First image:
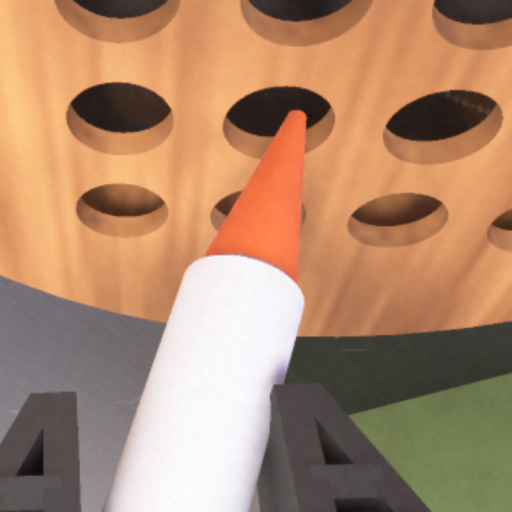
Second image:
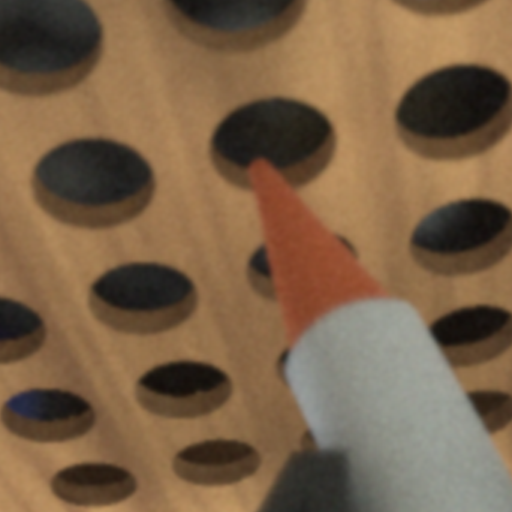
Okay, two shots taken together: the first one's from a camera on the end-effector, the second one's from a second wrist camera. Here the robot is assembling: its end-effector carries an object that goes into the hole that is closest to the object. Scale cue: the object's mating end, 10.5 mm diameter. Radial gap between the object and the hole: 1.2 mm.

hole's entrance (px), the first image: (278,125)
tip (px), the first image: (297,116)
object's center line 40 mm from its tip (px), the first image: (202,421)
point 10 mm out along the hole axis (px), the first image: (279,194)
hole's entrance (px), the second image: (273,147)
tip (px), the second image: (258,167)
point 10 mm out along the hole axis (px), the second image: (282,217)
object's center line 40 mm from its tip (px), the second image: (428,491)
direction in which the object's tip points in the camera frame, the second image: [-0.39, -0.76, 0.52]
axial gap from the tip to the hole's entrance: 0.4 mm
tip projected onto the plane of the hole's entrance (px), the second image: (258,165)
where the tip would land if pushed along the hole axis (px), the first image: (297,114)

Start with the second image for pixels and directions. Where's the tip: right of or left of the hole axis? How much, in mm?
left, 1.7 mm

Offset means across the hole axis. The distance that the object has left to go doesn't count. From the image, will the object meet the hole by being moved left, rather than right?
No

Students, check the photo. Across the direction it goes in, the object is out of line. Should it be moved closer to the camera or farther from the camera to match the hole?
Closer

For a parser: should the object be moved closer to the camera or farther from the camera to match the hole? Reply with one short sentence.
It should be moved closer to the camera.

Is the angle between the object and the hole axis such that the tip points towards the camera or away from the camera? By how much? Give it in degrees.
towards, 1°

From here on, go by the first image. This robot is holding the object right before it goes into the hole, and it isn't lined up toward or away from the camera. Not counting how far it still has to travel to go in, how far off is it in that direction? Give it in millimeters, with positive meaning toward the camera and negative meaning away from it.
+1.6 mm
